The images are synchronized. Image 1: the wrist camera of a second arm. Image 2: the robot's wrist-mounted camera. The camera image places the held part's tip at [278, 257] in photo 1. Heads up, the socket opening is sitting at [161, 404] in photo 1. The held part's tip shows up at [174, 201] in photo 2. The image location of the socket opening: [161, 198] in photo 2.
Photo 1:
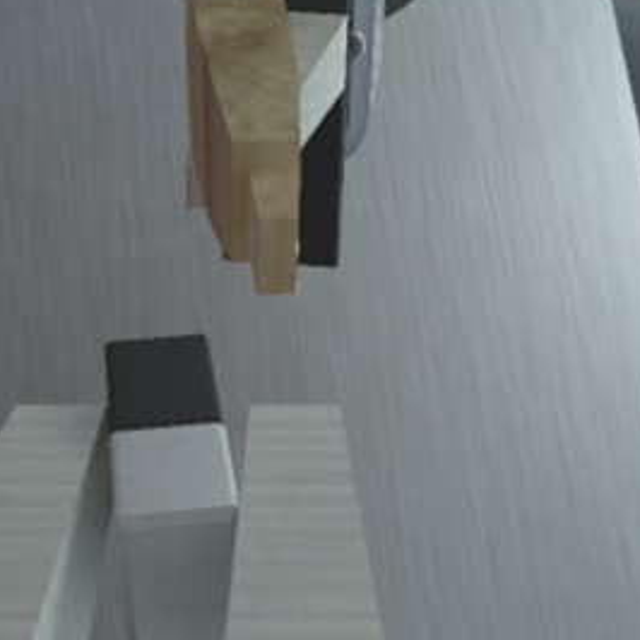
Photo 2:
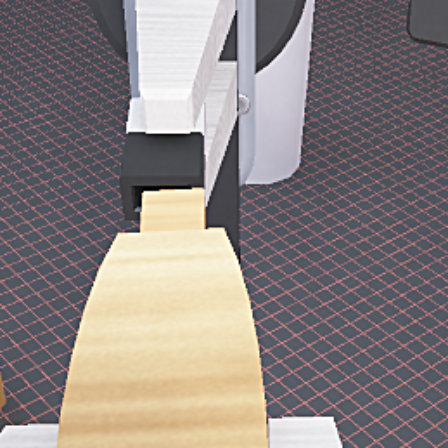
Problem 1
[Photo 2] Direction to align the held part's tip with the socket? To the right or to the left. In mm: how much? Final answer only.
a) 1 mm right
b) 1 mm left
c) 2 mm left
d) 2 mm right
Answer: c

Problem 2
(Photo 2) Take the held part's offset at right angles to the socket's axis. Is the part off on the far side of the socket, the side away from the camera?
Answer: No

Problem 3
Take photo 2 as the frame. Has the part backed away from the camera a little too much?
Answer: No

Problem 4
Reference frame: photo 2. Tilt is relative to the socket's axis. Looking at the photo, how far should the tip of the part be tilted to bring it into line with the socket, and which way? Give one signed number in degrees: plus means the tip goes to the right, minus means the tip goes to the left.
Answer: 1.7°

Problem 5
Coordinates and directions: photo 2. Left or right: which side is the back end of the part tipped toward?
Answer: Right

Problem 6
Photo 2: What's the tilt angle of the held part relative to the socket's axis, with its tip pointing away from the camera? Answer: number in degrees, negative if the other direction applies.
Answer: 1.5
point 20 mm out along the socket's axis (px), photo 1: [148, 292]
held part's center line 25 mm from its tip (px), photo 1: [252, 148]
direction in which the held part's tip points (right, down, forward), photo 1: [0.14, 0.58, -0.80]
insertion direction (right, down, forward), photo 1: [0.16, 0.55, -0.82]
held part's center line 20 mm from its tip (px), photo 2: [172, 294]
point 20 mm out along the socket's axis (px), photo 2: [154, 279]
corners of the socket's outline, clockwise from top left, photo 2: [134, 188], [188, 187], [189, 209], [136, 209]
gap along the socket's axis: 18 mm
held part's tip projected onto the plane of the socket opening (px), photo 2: [180, 129]
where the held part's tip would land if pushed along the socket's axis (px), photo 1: [307, 355]
